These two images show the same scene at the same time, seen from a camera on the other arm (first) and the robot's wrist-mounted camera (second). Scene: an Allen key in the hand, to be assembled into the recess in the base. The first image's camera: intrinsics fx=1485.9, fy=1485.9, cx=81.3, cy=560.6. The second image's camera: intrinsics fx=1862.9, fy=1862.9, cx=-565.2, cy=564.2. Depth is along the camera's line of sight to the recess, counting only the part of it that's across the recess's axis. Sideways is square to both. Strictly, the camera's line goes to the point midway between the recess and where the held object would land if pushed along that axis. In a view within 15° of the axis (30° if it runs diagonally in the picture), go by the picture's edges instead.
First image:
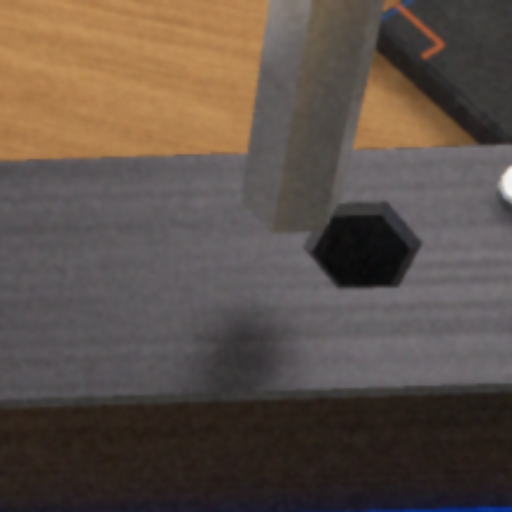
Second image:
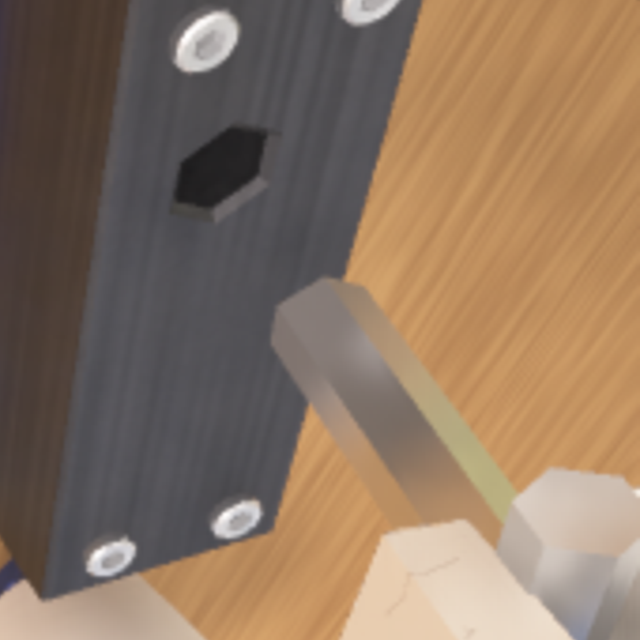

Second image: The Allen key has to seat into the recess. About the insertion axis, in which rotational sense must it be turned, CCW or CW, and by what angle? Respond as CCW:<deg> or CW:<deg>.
CW:2
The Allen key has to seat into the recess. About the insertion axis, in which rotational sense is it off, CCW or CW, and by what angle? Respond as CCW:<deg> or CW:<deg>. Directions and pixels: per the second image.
CCW:2
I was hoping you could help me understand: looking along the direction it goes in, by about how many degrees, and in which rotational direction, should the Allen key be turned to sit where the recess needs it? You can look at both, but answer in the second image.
2° clockwise
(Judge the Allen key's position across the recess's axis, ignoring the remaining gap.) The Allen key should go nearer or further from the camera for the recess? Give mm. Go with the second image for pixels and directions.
Nearer, 7.5 mm.
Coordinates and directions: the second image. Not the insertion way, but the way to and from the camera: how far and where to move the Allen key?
7.5 mm closer to the camera
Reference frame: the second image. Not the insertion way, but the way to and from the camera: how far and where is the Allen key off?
7.5 mm too far from the camera
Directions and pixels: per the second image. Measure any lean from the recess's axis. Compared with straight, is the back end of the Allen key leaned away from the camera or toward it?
Toward the camera
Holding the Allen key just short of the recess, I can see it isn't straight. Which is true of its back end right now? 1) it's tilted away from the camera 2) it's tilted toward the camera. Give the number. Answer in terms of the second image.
2
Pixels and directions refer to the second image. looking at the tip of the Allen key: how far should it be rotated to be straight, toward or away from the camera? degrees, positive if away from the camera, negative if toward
-6°
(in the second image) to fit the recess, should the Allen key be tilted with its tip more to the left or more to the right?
left
